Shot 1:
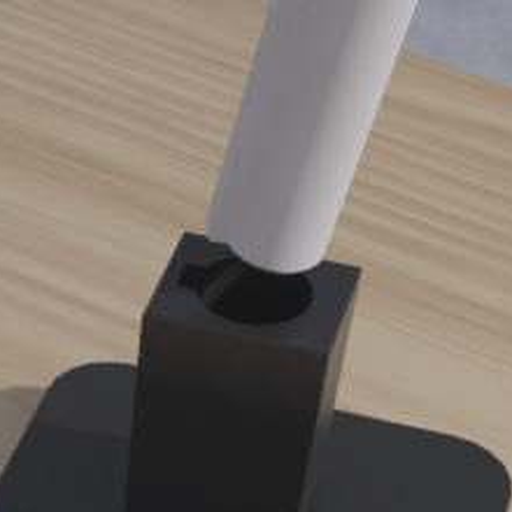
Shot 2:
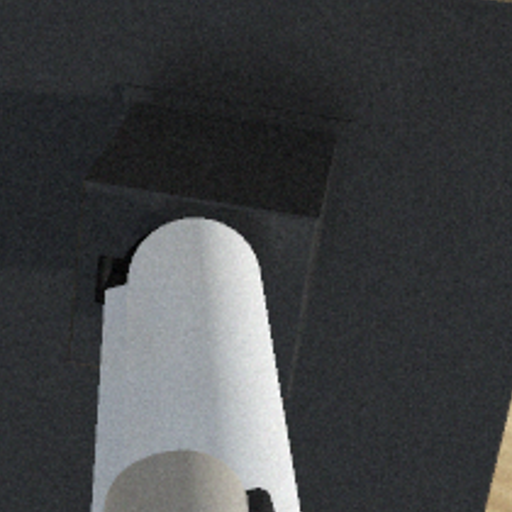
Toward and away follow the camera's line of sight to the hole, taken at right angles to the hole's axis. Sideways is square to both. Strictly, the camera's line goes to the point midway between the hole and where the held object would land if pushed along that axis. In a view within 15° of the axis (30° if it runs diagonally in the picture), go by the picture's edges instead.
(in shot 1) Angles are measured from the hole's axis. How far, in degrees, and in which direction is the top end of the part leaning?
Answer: 9° to the right
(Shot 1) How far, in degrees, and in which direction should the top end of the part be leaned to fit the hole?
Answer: 9° to the left
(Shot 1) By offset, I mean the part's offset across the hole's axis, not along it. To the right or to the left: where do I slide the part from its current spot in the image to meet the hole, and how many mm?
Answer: To the left, 2 mm
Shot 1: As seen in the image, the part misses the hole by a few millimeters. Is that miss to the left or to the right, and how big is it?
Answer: To the right, 2 mm
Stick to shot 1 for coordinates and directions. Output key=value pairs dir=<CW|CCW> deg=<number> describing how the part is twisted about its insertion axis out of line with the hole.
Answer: dir=CCW deg=23
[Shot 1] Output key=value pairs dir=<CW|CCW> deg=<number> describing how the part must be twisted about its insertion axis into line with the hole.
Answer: dir=CW deg=23
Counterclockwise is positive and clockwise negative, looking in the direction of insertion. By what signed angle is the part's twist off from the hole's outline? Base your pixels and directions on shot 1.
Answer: +23°
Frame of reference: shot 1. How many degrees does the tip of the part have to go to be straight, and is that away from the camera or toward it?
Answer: 2°, toward the camera
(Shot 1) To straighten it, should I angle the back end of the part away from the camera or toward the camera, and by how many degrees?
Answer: Away from the camera, 2 degrees
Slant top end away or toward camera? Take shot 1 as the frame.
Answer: away
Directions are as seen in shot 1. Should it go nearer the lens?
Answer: Yes
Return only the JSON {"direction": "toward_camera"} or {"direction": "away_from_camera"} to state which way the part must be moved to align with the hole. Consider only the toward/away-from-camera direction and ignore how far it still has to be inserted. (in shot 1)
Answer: {"direction": "toward_camera"}
